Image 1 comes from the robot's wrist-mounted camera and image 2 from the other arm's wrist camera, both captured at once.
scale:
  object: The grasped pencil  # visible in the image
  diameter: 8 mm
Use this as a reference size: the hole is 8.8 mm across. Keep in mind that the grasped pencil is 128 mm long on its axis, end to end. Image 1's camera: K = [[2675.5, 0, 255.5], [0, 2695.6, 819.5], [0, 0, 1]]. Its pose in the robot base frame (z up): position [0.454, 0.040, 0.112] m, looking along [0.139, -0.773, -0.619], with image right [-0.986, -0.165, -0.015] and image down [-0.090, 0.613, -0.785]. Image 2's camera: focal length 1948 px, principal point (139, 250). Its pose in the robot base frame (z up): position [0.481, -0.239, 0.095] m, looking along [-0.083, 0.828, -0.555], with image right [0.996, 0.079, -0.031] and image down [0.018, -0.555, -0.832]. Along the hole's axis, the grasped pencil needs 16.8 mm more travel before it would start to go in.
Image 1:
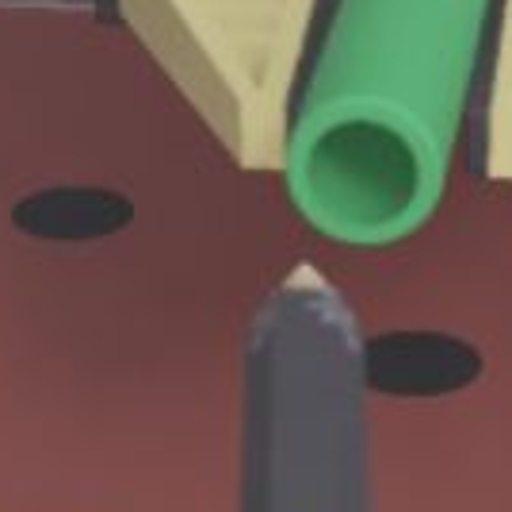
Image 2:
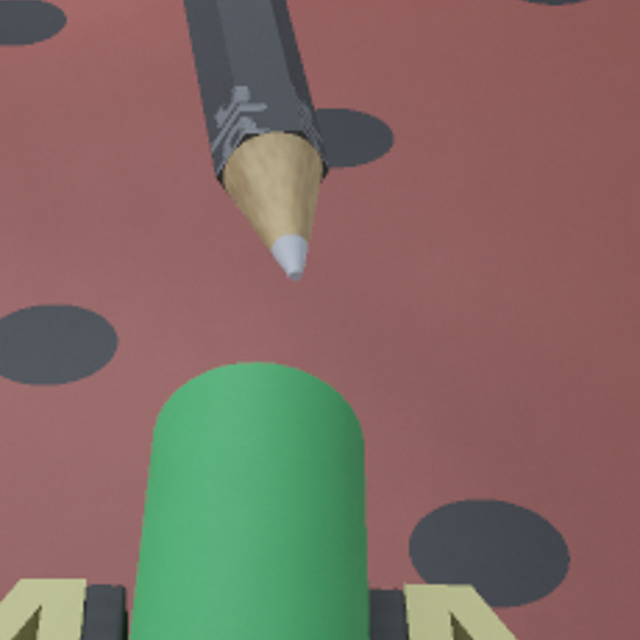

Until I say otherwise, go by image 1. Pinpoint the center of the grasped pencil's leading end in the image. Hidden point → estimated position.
(304, 269)
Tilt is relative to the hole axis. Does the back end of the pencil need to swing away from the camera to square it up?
Yes
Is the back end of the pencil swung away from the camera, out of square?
No
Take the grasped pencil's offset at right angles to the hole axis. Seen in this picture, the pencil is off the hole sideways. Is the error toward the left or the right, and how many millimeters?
Toward the left, 1.9 mm
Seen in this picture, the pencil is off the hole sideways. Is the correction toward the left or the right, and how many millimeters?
Toward the right, 1.9 mm
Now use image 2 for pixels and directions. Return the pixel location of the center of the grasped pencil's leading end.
(295, 275)
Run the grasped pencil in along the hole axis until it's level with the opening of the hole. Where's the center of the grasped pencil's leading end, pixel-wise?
(292, 440)
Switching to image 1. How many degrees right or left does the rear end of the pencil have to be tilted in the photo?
7.1° left.
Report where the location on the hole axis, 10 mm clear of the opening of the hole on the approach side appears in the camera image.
(344, 232)
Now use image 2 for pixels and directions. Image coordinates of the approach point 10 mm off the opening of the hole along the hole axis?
(262, 340)
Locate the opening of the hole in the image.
(258, 442)
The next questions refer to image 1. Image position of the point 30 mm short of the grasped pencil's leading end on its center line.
(305, 455)
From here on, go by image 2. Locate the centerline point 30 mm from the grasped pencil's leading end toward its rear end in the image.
(241, 32)
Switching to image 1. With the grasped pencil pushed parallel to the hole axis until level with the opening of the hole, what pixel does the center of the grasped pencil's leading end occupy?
(337, 169)
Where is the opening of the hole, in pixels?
(362, 173)
